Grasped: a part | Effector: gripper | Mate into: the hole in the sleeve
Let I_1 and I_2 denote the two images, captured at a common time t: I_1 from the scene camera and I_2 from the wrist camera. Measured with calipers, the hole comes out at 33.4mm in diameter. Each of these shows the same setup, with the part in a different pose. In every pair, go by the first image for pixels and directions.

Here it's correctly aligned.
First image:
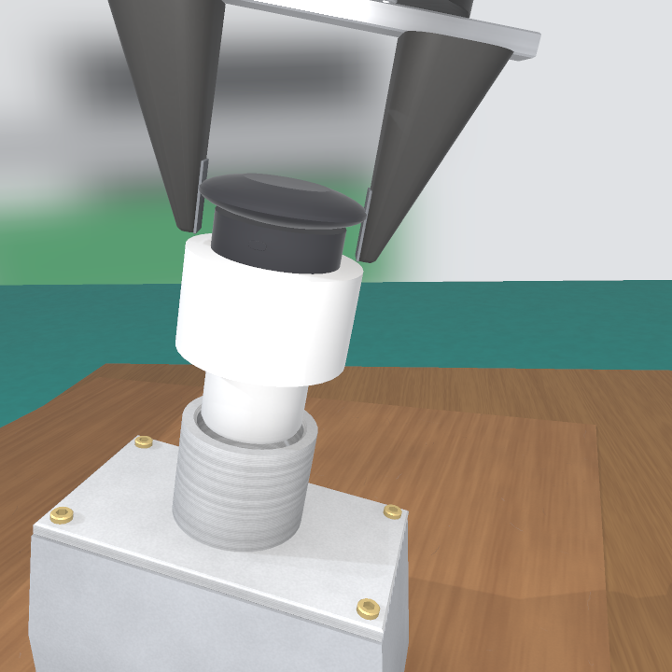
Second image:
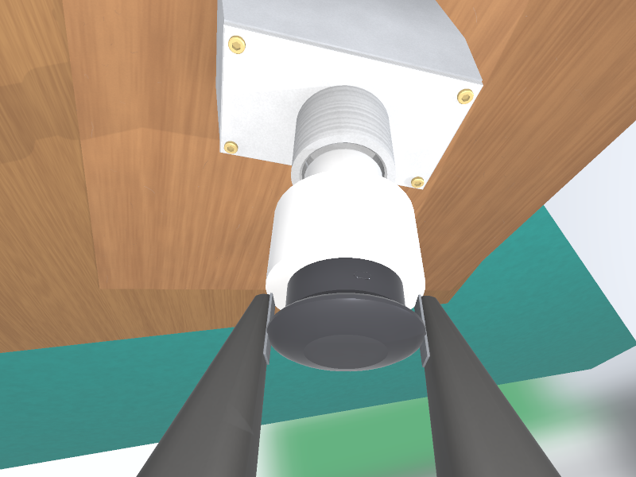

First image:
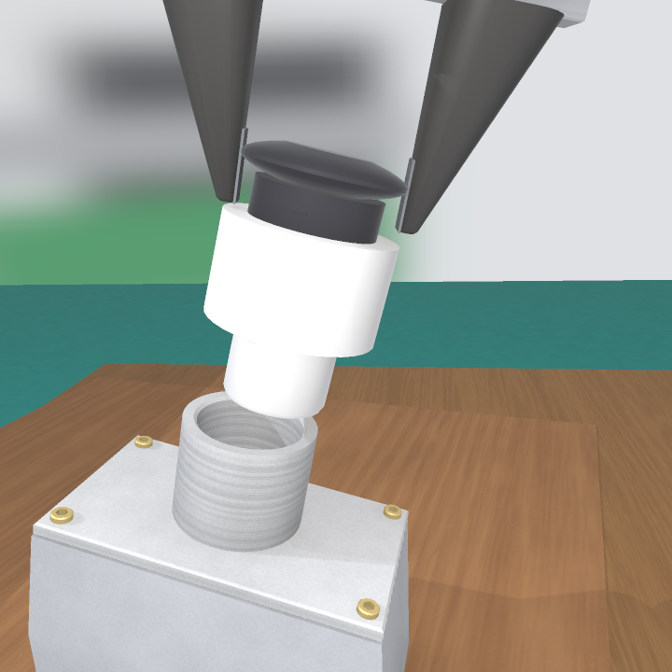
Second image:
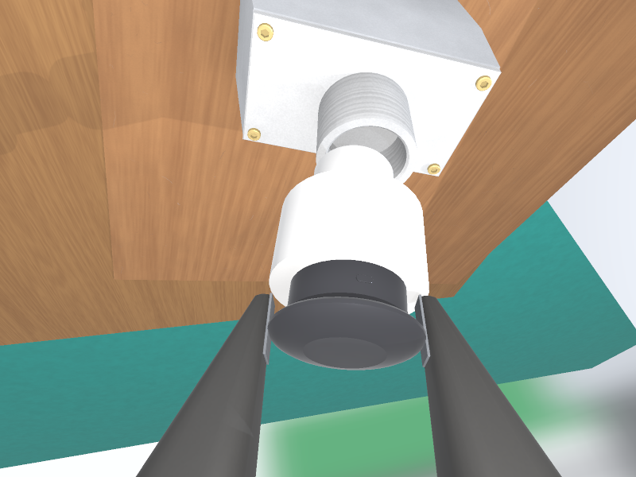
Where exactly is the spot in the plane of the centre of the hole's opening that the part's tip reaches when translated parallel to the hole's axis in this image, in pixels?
x=268, y=426

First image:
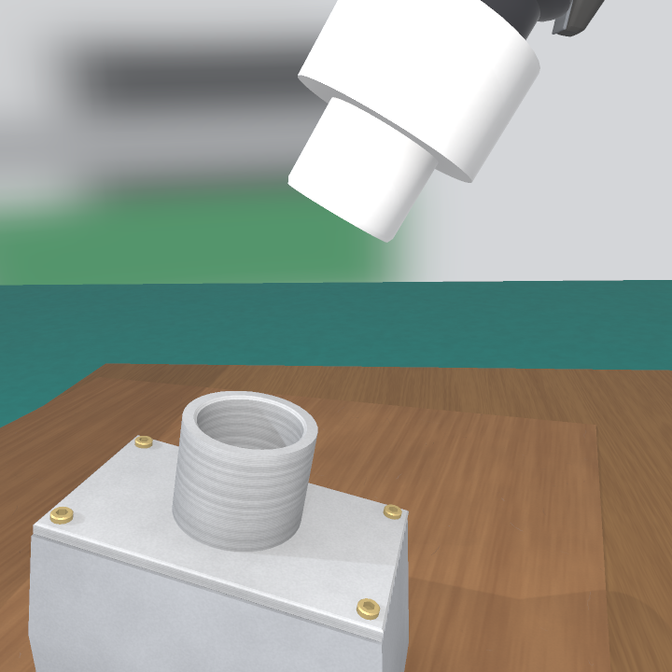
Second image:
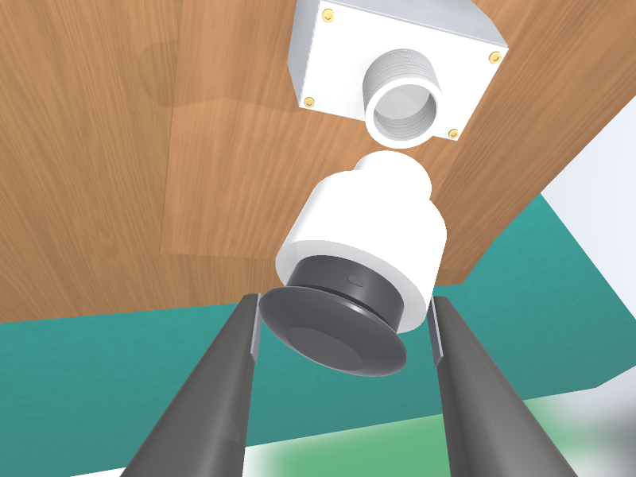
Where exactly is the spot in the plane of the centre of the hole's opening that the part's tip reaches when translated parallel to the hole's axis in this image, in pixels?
x=296, y=449
